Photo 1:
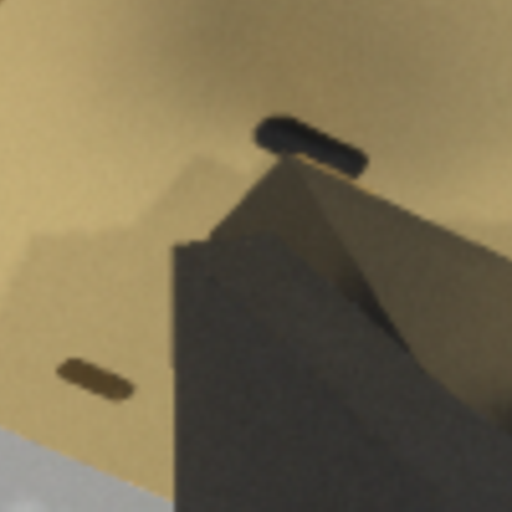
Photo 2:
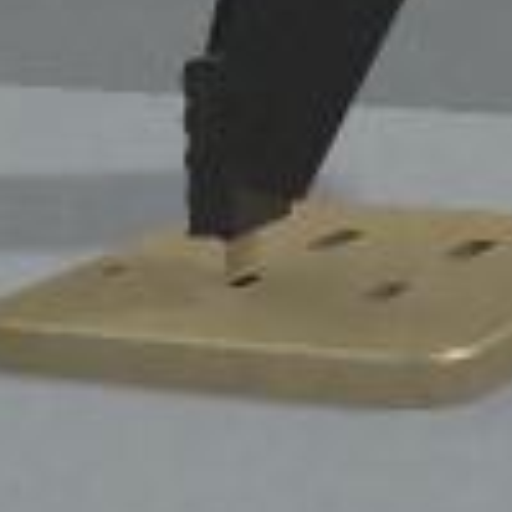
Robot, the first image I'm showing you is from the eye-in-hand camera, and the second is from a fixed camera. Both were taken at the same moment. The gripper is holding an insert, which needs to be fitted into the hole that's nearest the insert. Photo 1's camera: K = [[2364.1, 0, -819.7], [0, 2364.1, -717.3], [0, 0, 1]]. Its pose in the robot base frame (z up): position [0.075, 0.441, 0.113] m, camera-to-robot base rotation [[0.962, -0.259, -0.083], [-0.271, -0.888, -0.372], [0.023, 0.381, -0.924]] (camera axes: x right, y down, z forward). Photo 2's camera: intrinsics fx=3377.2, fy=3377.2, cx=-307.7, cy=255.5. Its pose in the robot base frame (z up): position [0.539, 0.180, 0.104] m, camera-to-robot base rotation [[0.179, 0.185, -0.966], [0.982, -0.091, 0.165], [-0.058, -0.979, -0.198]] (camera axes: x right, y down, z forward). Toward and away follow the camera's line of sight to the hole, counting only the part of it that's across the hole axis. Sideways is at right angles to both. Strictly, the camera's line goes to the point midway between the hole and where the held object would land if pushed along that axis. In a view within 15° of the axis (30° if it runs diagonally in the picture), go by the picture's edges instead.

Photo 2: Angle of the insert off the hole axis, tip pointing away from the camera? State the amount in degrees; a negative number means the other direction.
0
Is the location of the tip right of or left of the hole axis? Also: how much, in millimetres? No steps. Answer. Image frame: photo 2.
left, 0.4 mm
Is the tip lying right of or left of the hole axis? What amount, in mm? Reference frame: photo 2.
left, 0.4 mm
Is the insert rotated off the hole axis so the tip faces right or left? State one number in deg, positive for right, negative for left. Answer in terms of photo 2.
0
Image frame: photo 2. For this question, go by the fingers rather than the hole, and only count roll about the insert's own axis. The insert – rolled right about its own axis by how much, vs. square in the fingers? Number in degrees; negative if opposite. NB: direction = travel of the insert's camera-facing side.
-30
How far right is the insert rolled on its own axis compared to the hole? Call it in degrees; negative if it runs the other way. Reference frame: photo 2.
0
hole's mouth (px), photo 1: (310, 149)
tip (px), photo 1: (327, 180)
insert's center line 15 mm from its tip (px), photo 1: (464, 395)
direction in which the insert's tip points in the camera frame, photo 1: [-0.02, -0.39, 0.92]
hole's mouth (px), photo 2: (245, 280)
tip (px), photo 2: (241, 266)
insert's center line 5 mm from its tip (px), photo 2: (240, 229)
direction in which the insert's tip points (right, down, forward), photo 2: [0.06, 0.98, 0.20]
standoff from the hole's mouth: 2.0 mm
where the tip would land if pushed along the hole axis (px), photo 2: (241, 281)
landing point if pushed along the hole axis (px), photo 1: (310, 155)
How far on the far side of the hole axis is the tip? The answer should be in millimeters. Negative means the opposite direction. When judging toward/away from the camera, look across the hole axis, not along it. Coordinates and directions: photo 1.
+0.4
